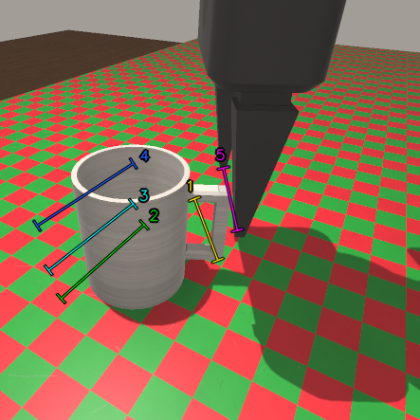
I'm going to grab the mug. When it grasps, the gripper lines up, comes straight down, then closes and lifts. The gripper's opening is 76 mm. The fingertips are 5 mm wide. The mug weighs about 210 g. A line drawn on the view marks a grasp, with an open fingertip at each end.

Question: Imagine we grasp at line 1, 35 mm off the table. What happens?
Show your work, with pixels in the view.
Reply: Open fingertips: (194, 198) and (217, 260)
Way in: clear.
The fingers overlap it by 44 mm from their tips.
Width at the pads: 11 mm
Once gripped, the pads press on it about 10° from head-on.
Weight: about 210 g
Center of mass: (143, 232), 50 mm horizontally from the middle of where it's gripped
The pads can hold that.
Answer: It's held firmly, and lifts cleanly.
